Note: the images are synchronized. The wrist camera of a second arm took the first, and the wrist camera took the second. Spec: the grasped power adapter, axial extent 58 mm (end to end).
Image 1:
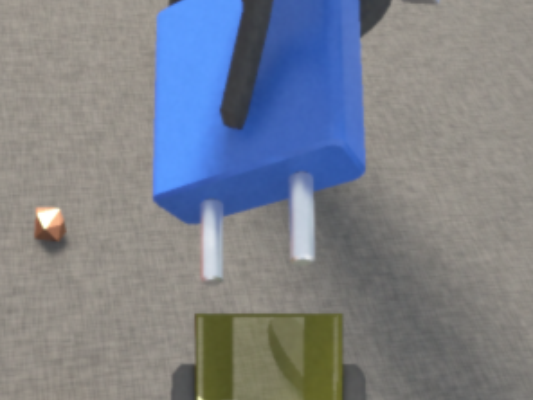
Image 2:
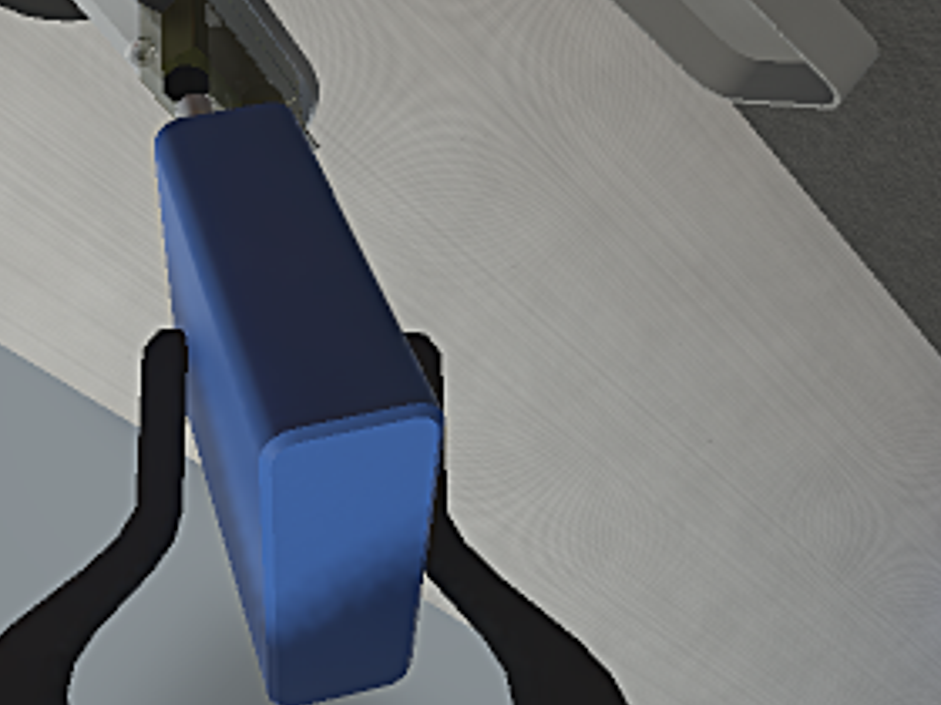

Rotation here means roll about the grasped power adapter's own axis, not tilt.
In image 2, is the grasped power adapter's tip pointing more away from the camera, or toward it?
Away

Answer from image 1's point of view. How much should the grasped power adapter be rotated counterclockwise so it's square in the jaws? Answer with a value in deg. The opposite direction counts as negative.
+2.7

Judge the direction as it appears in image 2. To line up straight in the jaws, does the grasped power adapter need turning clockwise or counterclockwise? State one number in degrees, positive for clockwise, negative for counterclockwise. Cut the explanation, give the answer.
+2.7

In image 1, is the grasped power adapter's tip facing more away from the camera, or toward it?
Toward
